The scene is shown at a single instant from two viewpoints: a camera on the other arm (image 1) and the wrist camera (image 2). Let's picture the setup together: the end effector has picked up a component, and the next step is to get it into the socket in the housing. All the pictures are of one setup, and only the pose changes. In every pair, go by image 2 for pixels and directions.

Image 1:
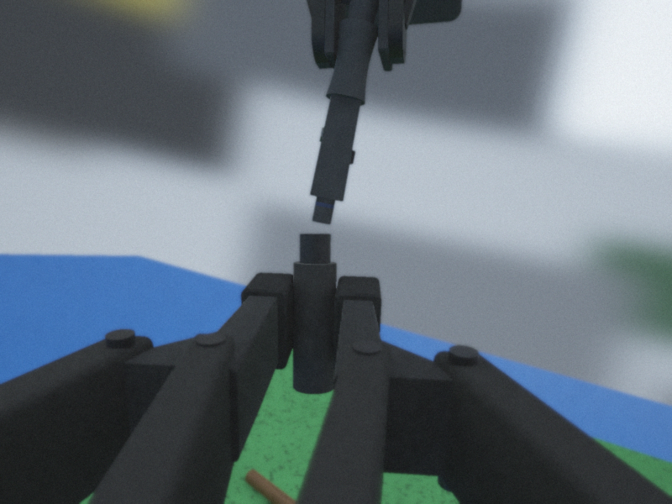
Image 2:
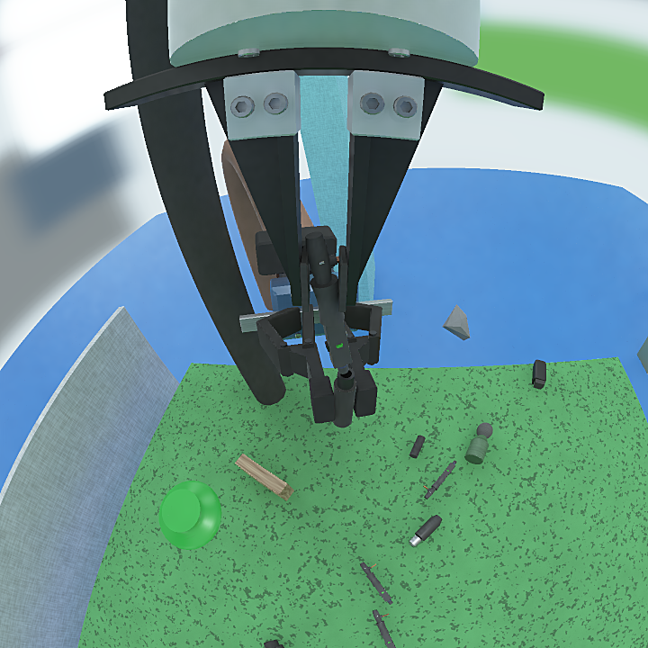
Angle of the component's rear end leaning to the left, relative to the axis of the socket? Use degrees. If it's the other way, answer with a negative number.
10.5

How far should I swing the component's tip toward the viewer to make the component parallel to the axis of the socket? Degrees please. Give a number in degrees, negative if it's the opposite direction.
1.9

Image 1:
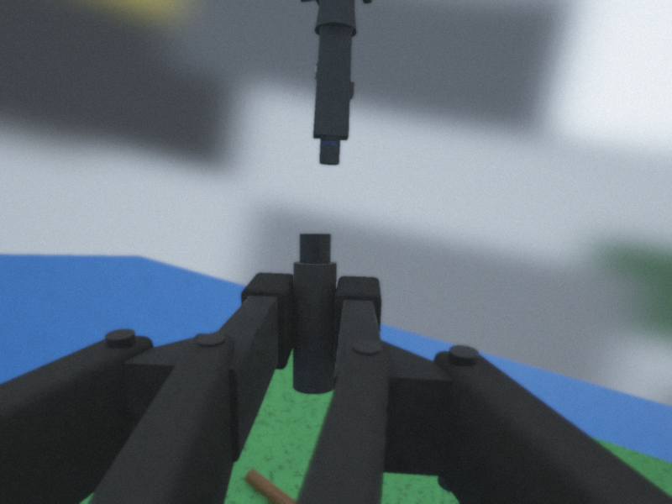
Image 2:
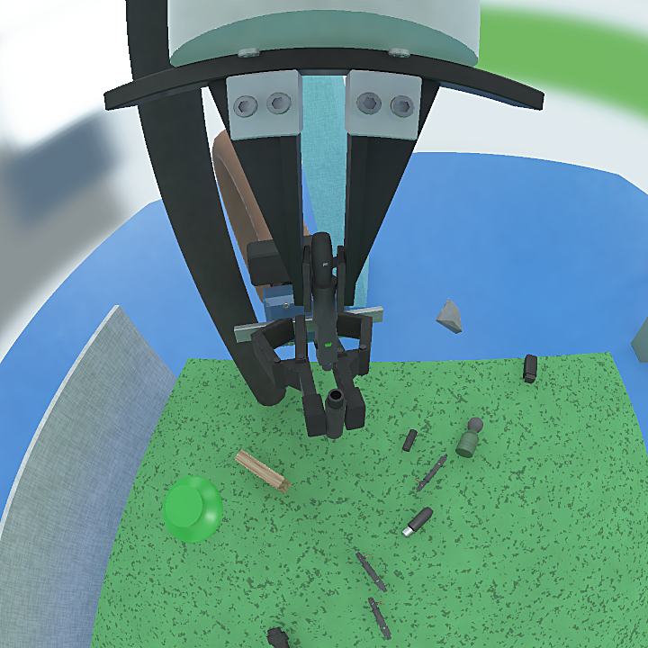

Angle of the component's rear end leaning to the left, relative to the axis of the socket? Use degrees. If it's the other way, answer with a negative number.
2.0

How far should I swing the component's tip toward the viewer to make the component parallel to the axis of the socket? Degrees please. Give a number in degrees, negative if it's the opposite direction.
0.8

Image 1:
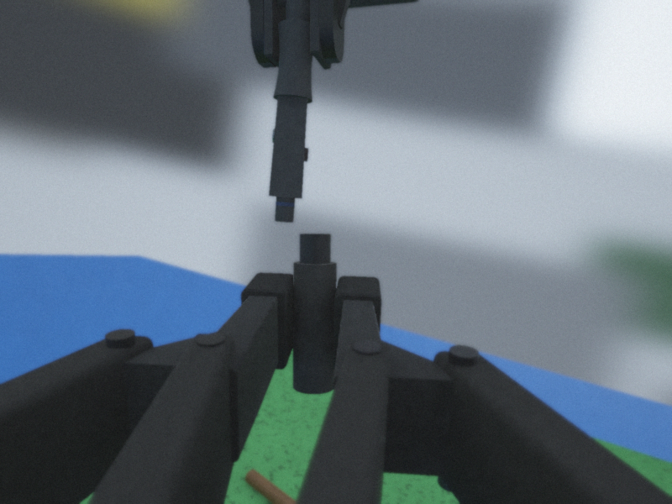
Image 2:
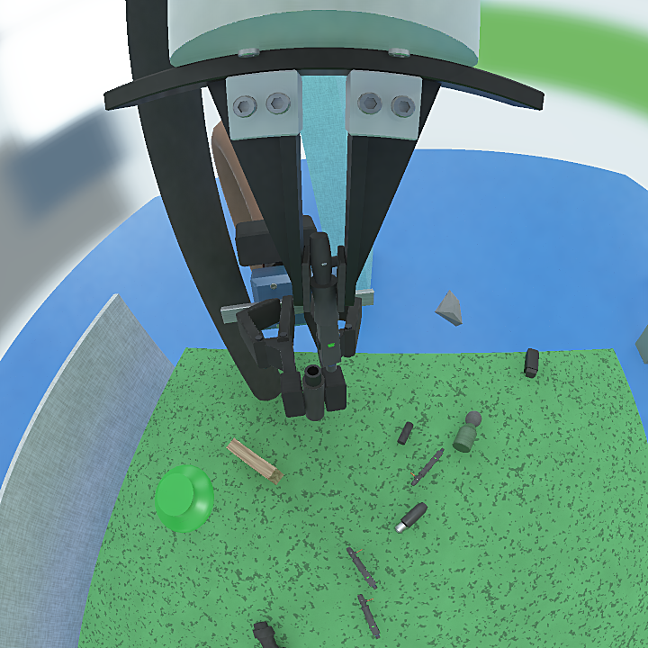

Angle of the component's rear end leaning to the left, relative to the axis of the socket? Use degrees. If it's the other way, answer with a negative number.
4.4

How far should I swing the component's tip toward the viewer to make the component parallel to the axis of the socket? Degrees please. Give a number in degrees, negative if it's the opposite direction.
-0.8
